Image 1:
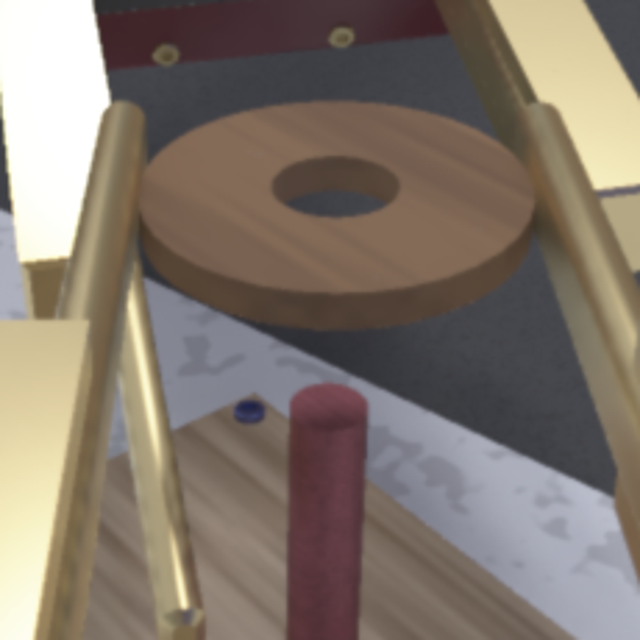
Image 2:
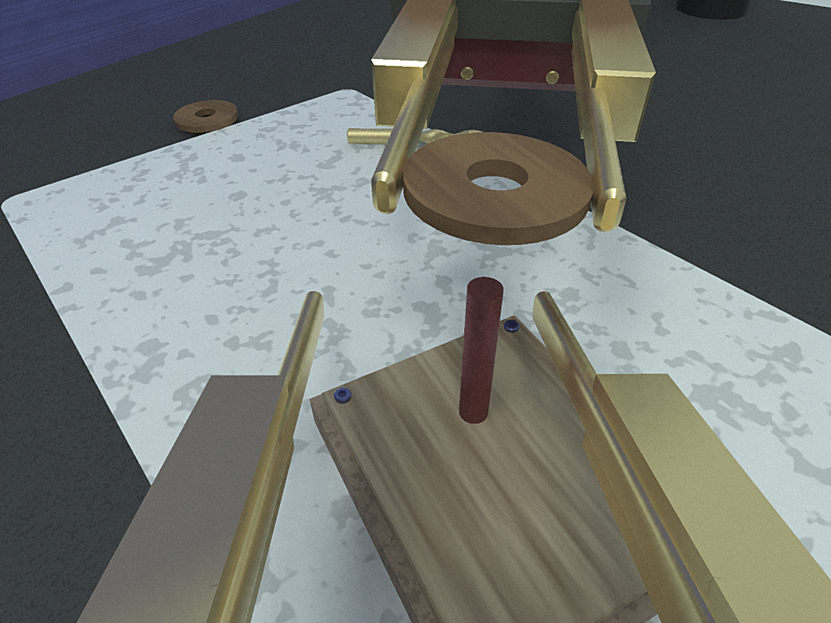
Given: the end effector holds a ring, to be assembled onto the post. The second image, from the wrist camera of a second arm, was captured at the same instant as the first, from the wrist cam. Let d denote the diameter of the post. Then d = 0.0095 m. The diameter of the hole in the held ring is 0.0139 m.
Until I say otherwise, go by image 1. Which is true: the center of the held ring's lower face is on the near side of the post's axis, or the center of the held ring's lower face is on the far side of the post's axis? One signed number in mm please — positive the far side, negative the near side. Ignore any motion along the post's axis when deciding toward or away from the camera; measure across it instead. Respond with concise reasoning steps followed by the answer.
Image 1: bottom at (335, 221), post at (329, 406)
Image 2: bottom at (495, 191), post at (485, 288)
Let g be the gap along the axis, d the offset away from image 1's camera, and s the offset to the right in image 1
s ≈ 0.1 mm
In image 1 it looks 19.8 mm out along the axis: 0.81 g + 0.59 d = 19.8
In image 2 it looks 22.4 mm out along the axis: 0.76 g - 0.65 d + 0.05 s = 22.4
Solving: g = 26.8 mm, d = -3.2 mm
So: -3.2
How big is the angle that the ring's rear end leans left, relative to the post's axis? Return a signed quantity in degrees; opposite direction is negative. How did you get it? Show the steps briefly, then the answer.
Bottom at (335, 221)
10 mm back along its center line: (335, 139)
If it were straight, that would be at (337, 138)
The difference has a component of 2.0 px left
At about 9.47 px/mm, that's 2.0 / 9.47 = 0.2 mm
Its rear end leans asin(0.2 / 10) = 1° that way, so its bottom points right
So: 1
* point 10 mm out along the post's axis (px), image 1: (331, 335)
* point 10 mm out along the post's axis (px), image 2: (488, 258)
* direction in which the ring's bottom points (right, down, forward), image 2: [-0.01, 0.73, 0.68]
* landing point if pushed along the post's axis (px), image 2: (486, 280)
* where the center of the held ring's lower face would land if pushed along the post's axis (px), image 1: (329, 422)
